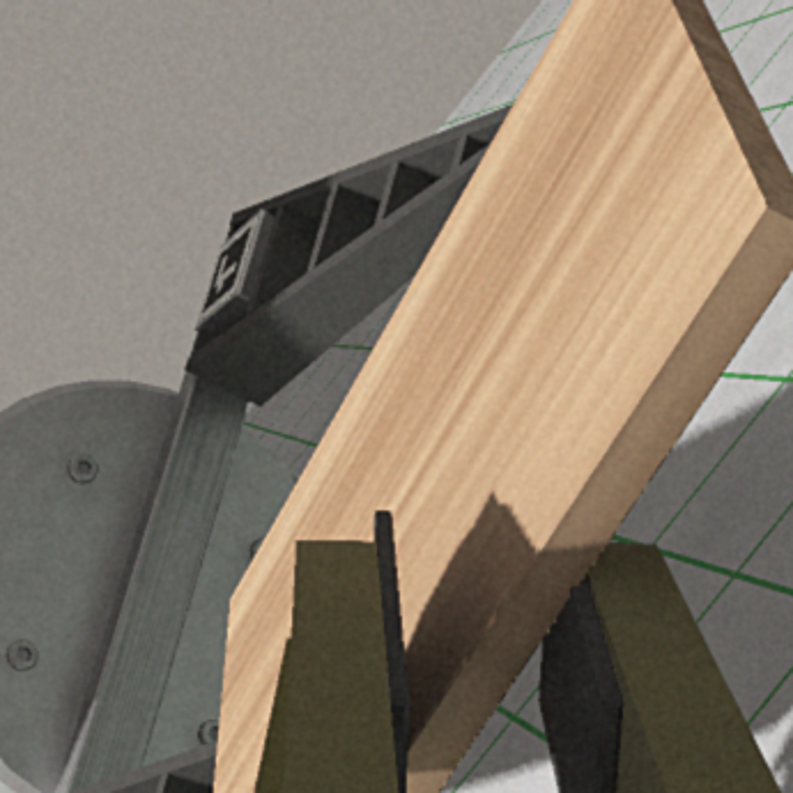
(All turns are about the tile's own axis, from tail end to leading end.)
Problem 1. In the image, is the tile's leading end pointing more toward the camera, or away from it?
away
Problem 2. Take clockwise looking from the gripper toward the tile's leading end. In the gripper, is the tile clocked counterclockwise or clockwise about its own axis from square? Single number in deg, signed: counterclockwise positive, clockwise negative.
-26
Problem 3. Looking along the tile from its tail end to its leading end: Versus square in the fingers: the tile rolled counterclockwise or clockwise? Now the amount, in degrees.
26 degrees clockwise
